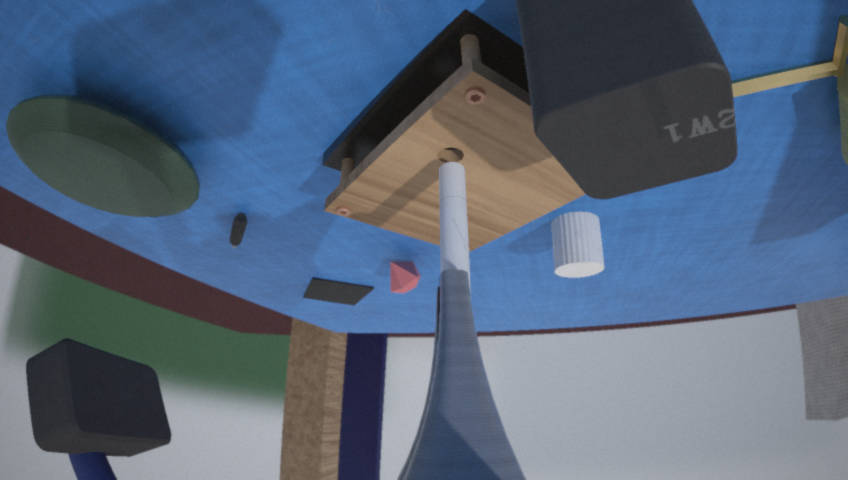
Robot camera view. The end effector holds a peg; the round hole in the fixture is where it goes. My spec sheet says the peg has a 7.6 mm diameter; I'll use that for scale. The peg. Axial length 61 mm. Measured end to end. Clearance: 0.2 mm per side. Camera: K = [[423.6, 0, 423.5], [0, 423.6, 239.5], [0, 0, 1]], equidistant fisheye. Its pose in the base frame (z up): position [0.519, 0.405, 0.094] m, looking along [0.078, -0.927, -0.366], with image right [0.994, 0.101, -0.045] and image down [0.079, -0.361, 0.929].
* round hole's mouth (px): [450, 155]
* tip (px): [451, 168]
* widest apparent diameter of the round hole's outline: 27 px
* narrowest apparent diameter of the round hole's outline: 16 px
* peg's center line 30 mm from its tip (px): [454, 264]
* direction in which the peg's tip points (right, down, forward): [0.00, -0.91, 0.41]
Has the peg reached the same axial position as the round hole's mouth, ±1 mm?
no
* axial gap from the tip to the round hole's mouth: 4.0 mm
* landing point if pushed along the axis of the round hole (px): [451, 156]
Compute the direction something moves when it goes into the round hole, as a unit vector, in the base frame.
[-0.04, -0.06, -1.00]
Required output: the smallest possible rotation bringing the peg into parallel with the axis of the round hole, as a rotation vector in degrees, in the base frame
[-1, 0, 0]
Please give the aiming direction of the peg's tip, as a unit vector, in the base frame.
[-0.04, -0.05, -1.00]
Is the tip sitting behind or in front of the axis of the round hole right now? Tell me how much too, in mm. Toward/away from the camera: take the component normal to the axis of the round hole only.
behind, 0.7 mm
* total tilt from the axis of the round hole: 0.6°
